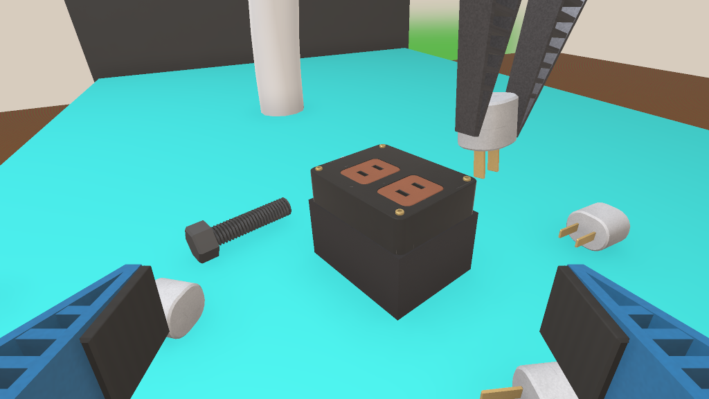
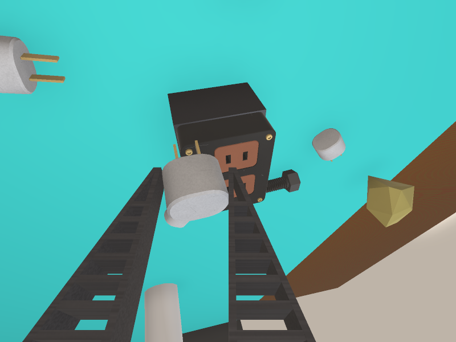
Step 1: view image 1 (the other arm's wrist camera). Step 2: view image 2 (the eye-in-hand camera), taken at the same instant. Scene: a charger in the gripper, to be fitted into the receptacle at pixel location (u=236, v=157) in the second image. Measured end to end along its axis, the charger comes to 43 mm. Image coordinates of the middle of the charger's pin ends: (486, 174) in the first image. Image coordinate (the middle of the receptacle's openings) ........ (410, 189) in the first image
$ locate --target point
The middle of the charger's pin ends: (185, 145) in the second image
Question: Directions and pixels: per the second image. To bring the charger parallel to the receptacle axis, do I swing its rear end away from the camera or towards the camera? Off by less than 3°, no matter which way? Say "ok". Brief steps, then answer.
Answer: Leading end at (185, 145)
30 mm back along its center line: (195, 187)
If it were straight, that would be at (194, 182)
The difference has a component of 4.9 px away from the camera
At about 1.28 px/mm, that's 4.9 / 1.28 = 3.8 mm
Its rear end leans asin(3.8 / 30) = 7° that way, so its leading end points towards the camera
Final answer: Towards
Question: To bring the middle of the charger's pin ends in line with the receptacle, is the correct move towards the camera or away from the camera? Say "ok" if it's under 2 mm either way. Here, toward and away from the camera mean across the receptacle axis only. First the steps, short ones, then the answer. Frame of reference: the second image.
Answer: The second image: leading end at (185, 145), receptacle at (236, 157)
The first image: leading end at (486, 174), receptacle at (410, 189)
Let g be the gap along the axis, d the offset away from the second image's camera, and s the offset to the right in the second image
s ≈ -28.9 mm
In the second image it looks -18.7 mm out along the axis: 0.73 g + 0.68 d + 0.08 s = -18.7
In the first image it looks 41.9 mm across the axis (right is positive): -0.84 d - 0.54 s = 41.9
Solving: g = 6.7 mm, d = -31.3 mm
Final answer: Away
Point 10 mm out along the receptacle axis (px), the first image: (411, 173)
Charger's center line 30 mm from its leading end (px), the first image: (487, 121)
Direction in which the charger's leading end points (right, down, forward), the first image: [0.12, 0.91, 0.40]
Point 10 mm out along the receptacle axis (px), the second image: (240, 167)
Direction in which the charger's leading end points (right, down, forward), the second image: [-0.26, -0.79, 0.56]
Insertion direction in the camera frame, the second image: [-0.26, -0.70, 0.66]
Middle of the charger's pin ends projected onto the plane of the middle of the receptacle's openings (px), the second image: (184, 138)
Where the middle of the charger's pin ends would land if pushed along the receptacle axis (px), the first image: (484, 185)
